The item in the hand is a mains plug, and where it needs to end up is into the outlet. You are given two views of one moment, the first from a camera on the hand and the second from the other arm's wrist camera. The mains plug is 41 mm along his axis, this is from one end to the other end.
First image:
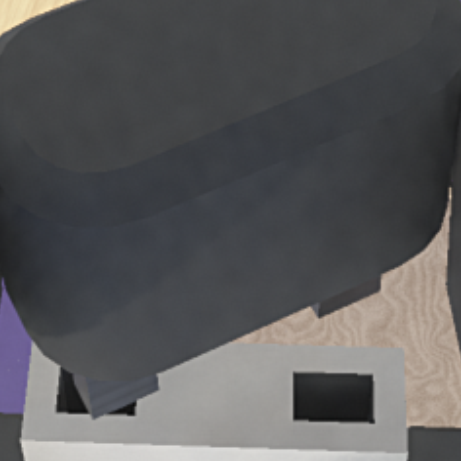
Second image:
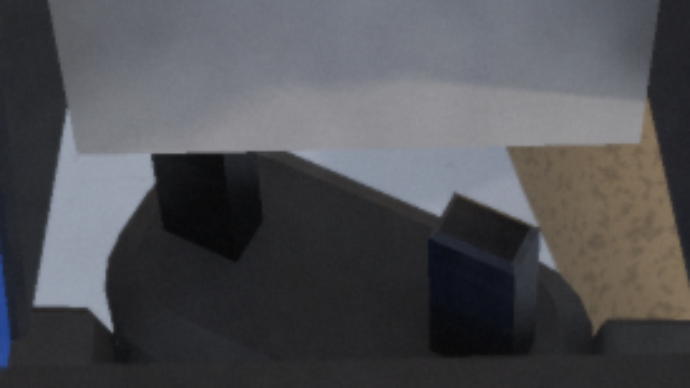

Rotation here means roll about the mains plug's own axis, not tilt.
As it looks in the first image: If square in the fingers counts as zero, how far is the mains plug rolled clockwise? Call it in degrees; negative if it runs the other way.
-26

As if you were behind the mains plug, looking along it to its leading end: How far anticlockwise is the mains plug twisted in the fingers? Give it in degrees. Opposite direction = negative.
26
